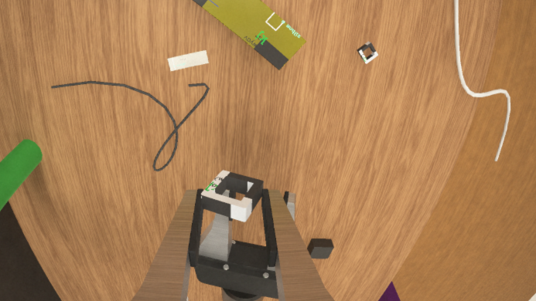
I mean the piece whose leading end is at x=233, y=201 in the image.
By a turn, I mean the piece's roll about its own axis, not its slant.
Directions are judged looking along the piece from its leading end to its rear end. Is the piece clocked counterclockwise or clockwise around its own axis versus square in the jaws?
Counterclockwise

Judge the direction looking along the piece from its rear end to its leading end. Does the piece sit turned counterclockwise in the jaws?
No

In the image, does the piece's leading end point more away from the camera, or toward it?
Away

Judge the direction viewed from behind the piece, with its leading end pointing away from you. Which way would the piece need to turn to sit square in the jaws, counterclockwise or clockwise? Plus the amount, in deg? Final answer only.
Counterclockwise, 25.3 degrees
